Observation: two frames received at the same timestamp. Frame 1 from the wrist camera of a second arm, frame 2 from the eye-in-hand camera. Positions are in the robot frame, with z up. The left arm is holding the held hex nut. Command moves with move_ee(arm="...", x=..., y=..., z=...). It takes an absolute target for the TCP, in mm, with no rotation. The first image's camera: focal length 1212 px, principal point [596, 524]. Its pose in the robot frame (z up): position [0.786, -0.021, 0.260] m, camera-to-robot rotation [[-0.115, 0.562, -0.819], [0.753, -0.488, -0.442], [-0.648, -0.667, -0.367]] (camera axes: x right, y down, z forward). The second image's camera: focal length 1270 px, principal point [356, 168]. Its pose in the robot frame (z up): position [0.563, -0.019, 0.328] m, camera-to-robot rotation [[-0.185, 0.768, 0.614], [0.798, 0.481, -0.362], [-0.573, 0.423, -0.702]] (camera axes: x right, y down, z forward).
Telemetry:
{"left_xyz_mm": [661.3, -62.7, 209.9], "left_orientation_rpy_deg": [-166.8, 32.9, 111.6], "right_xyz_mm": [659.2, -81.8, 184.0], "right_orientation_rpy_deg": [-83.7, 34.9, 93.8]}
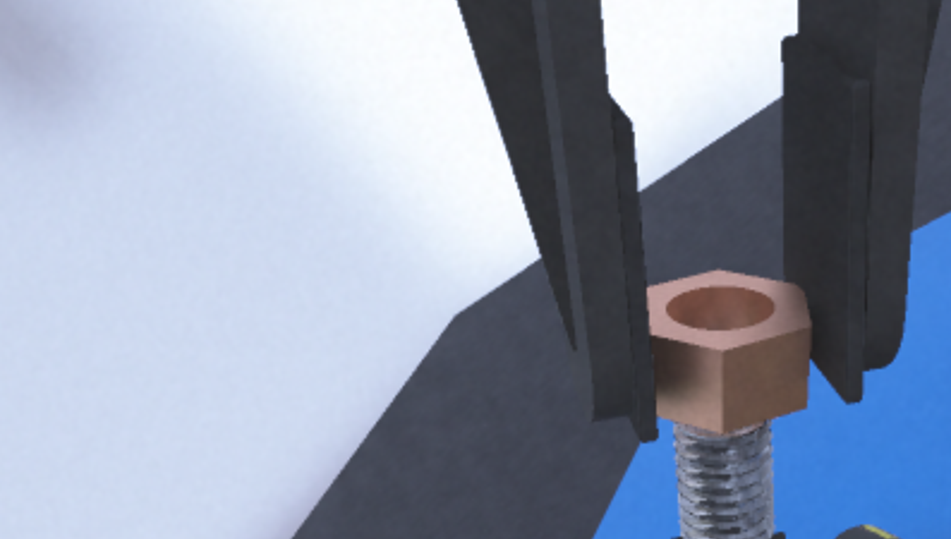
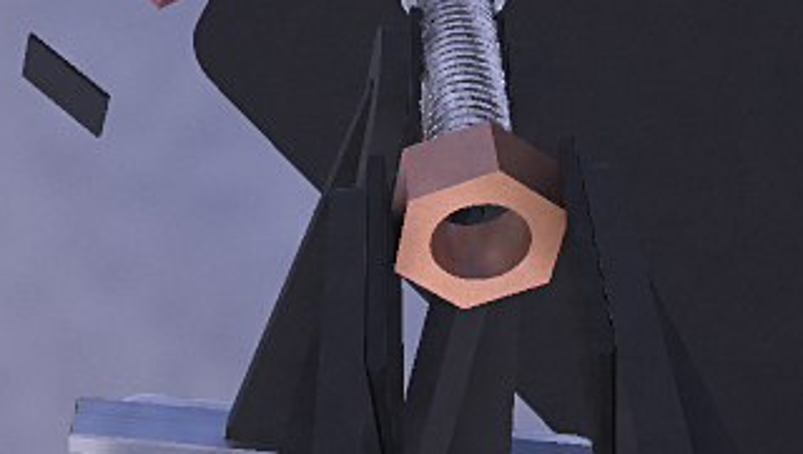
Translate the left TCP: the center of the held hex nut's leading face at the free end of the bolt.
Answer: move_ee(arm="left", x=661.2, y=-64.3, z=207.5)
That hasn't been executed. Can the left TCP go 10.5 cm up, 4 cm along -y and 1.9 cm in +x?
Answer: move_ee(arm="left", x=680.3, y=-102.7, z=314.9)
